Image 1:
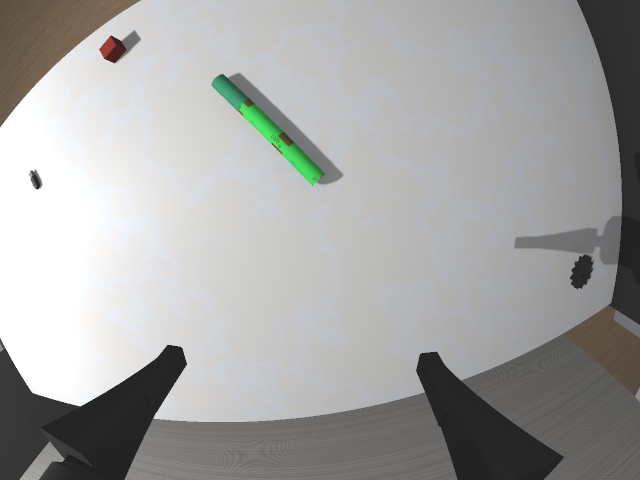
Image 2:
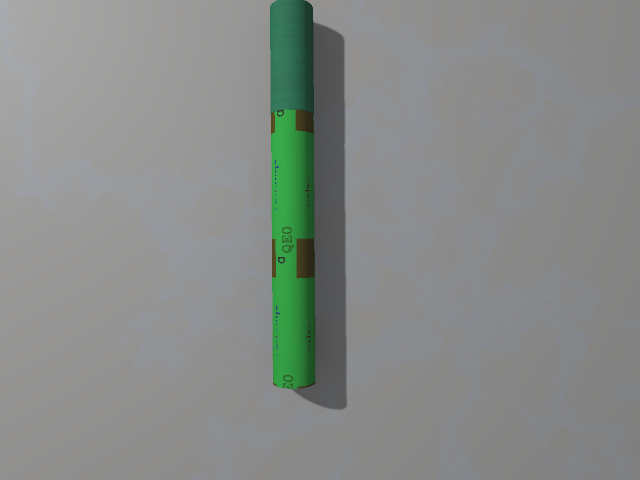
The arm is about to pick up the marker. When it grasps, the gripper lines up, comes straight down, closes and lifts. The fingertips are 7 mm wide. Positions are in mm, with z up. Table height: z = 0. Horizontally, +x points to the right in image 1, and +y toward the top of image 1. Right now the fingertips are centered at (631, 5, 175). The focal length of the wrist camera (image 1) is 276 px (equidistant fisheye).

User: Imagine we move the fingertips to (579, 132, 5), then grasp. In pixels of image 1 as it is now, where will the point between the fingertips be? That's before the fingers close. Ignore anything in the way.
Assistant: (256, 115)

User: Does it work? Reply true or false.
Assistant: true

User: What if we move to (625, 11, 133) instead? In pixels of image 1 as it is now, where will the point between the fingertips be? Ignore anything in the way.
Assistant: (291, 304)

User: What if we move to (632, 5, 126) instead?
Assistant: (306, 308)
